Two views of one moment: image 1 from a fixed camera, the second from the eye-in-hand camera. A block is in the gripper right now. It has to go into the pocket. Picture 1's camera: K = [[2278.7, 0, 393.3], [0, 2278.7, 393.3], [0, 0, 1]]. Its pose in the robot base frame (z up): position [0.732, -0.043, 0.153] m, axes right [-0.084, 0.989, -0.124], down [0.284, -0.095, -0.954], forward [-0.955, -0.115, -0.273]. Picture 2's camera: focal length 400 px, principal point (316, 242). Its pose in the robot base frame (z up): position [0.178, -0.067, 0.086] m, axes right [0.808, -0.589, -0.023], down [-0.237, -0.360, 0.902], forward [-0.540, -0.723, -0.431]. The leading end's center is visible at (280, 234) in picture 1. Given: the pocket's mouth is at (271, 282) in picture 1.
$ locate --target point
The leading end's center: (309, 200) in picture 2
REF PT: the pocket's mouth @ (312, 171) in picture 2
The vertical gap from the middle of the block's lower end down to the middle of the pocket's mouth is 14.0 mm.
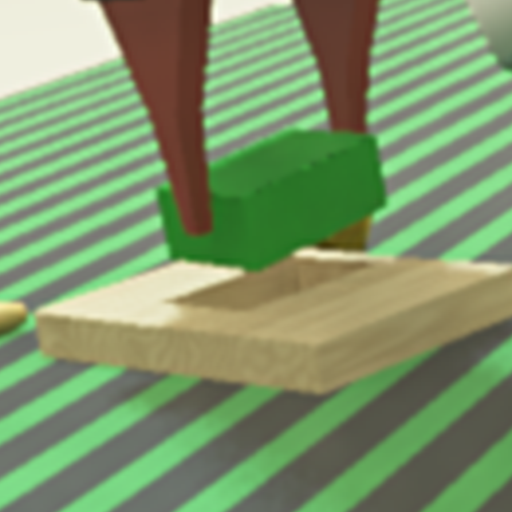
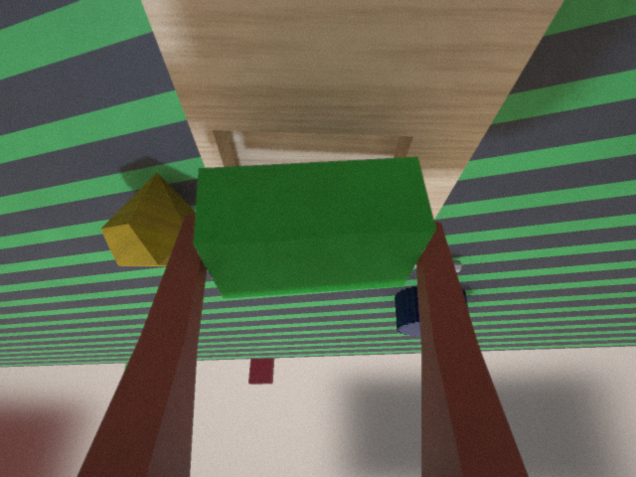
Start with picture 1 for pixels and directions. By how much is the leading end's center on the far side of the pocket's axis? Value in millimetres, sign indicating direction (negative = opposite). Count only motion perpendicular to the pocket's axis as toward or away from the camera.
-4.0
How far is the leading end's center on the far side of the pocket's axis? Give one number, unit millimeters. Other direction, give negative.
-4.0
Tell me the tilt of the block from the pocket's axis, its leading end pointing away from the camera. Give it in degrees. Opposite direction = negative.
6
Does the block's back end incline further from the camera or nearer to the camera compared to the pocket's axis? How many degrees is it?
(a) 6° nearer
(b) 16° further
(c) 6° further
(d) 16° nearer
a
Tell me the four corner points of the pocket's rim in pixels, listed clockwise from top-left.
(158, 302), (295, 255), (381, 262), (245, 311)
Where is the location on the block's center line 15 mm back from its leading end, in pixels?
(270, 182)
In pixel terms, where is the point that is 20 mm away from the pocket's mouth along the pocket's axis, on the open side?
(261, 212)
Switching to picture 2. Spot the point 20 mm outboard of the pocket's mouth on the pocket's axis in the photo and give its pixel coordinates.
(310, 228)
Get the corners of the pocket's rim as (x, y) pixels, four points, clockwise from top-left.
(212, 130), (413, 136), (389, 203), (233, 198)
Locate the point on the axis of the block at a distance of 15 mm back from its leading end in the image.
(313, 247)
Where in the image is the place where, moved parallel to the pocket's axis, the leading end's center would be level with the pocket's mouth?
(311, 159)
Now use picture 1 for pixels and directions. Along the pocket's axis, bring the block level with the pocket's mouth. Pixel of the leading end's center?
(287, 283)
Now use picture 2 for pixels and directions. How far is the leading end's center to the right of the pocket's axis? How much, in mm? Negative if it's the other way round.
-0.6
